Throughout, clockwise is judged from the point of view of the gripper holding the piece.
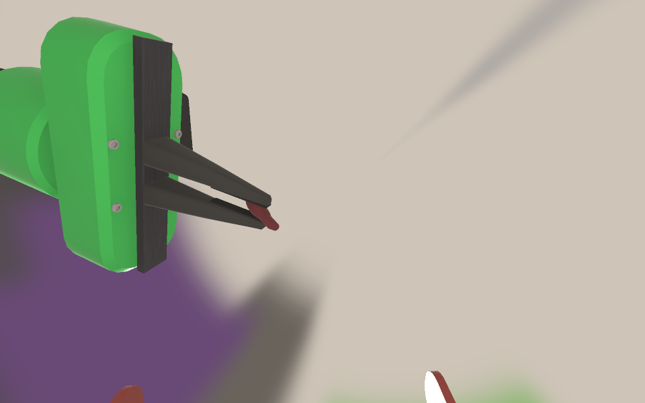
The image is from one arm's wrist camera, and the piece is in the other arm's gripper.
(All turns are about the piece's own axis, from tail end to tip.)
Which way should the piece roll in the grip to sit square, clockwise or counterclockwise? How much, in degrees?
clockwise, 25 degrees
